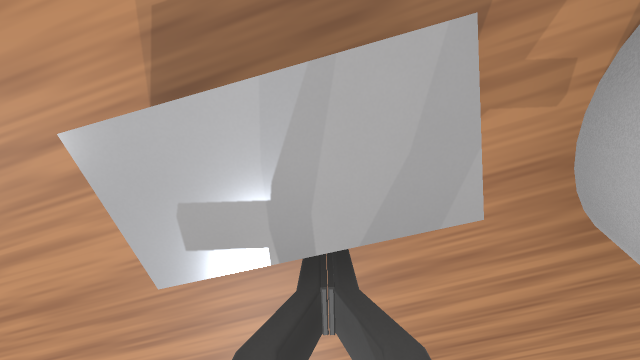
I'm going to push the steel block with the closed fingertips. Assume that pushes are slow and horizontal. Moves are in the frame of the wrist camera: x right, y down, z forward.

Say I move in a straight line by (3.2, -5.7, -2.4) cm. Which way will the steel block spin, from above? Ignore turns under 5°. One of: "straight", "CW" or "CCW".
CCW
